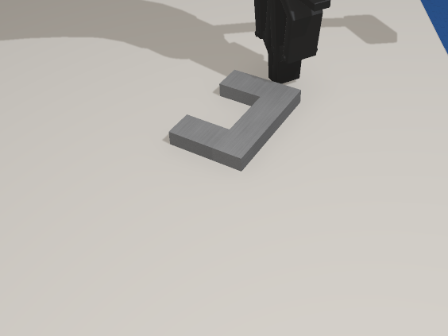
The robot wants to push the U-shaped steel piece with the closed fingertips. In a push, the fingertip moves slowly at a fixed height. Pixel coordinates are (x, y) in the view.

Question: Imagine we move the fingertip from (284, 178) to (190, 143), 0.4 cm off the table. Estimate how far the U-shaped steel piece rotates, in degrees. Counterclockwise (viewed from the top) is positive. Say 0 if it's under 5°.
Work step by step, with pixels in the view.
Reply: In the view, it goes mostly left.
The center of mass is at (243, 118).
The push's line passes below the center of mass.
Pushing left, below the center of mass, turns it clockwise.
Answer: -42
